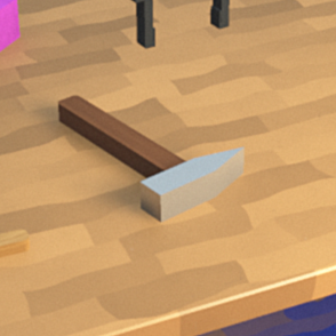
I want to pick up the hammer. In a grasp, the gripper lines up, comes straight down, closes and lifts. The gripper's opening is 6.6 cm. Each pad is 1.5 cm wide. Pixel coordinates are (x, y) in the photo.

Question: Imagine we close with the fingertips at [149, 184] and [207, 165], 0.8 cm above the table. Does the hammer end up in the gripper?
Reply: Yes.
